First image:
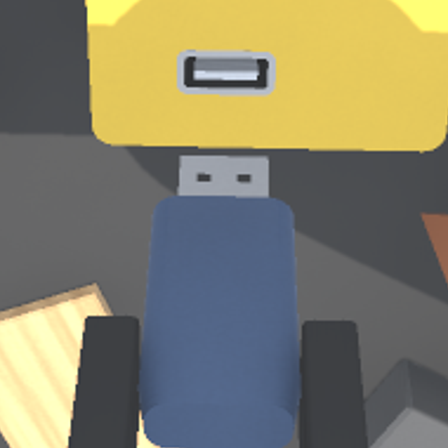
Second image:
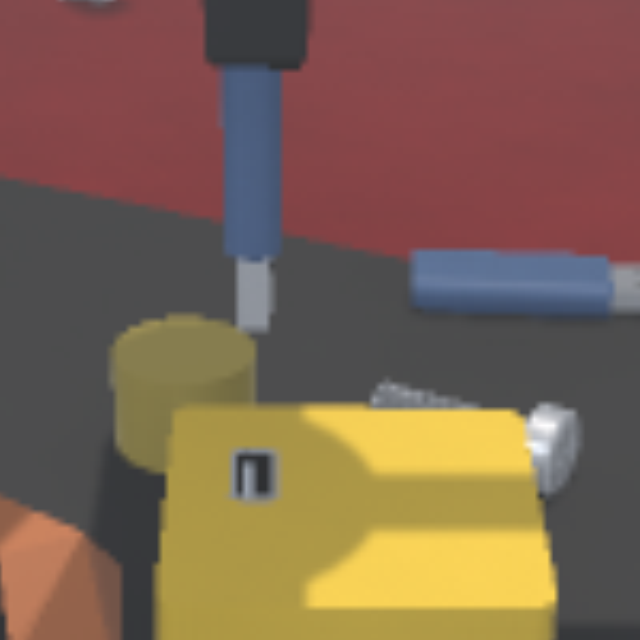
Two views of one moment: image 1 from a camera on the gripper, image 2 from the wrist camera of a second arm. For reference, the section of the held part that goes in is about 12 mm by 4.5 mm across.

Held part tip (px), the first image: x=224, y=169
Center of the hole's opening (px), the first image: x=226, y=73
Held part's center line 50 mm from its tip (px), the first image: x=219, y=412
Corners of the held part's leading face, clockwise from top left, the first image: x=180, y=154, x=268, y=156, x=267, y=183, x=180, y=181
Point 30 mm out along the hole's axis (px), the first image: x=223, y=181
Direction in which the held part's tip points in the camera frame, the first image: [0.01, -0.65, 0.76]
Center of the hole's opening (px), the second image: x=254, y=474
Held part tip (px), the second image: x=254, y=312
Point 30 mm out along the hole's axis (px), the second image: x=253, y=293
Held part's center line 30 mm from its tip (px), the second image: x=252, y=109
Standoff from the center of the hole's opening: 27.0 mm
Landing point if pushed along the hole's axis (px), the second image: x=255, y=474
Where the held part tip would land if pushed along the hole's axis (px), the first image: x=226, y=72

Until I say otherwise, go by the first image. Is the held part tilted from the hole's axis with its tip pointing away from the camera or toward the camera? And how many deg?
0°

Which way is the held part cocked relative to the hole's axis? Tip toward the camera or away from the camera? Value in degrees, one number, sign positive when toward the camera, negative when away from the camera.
0

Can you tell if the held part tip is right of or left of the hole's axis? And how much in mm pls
0.0 mm

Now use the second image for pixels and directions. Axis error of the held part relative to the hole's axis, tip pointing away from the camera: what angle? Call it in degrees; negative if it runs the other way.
0
